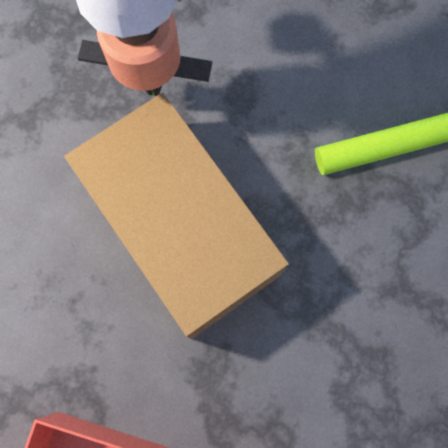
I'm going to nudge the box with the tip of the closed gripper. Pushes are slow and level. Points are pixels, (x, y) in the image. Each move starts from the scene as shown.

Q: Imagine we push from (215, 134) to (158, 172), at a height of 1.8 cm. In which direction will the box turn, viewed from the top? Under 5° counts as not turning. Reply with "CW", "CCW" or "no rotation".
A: CCW

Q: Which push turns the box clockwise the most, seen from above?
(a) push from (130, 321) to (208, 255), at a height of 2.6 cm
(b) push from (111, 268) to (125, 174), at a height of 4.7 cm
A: (b)
